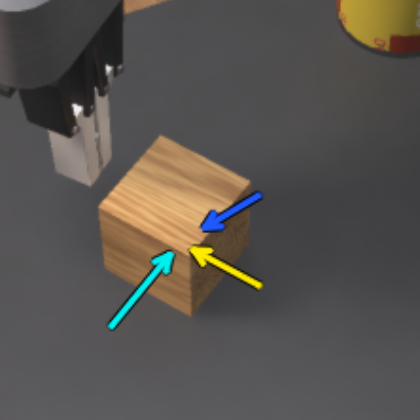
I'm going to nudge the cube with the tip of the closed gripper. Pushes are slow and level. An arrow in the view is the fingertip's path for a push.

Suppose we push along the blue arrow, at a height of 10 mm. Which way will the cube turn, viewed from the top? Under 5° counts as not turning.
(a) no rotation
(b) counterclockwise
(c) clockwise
a
